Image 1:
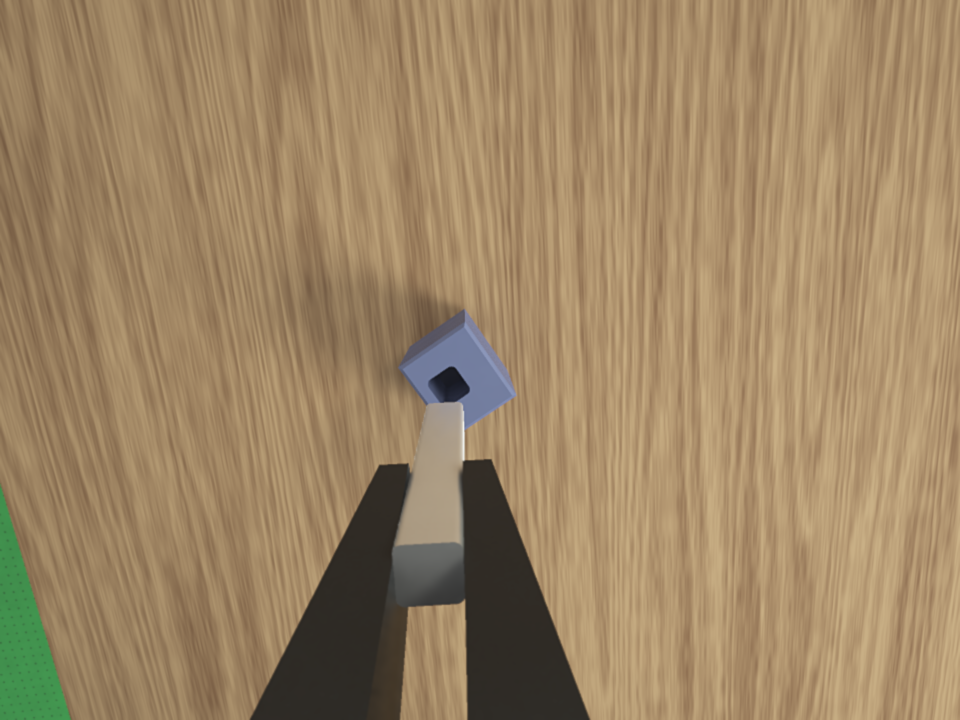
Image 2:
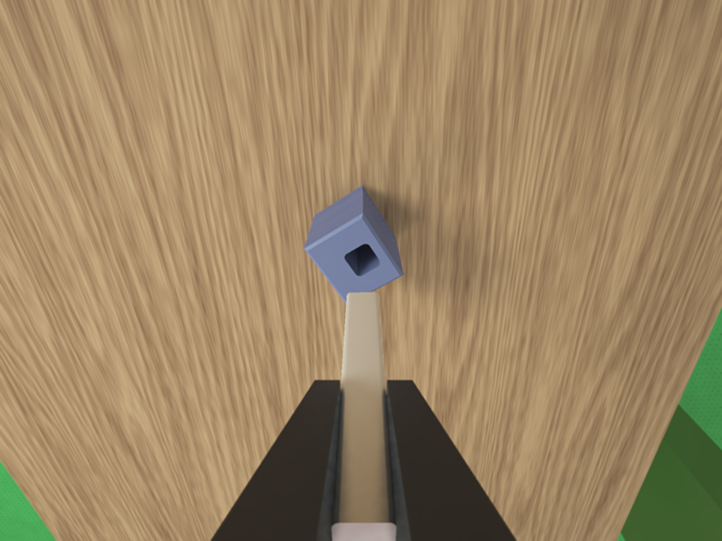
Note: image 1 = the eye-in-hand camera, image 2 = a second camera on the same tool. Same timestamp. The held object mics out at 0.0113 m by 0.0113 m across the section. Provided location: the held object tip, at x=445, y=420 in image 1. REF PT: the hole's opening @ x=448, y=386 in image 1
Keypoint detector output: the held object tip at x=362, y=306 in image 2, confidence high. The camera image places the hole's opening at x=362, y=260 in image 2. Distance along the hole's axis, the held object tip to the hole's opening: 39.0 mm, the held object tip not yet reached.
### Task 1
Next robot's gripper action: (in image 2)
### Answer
Turn the held object 32 deg counterclockwise, as seen from its tail end. Then guide it straight in.
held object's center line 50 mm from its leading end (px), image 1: x=437, y=493
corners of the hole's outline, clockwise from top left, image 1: x=425, y=382, x=452, y=363, x=472, y=390, x=444, y=409
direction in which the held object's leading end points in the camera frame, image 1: [-0.04, -0.21, 0.98]
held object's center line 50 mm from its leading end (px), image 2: x=363, y=415
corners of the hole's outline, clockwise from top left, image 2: x=342, y=256, x=367, y=241, x=382, y=264, x=358, y=277
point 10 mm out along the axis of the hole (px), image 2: x=362, y=270
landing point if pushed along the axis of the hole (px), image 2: x=362, y=259
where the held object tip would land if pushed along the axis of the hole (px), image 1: x=448, y=388
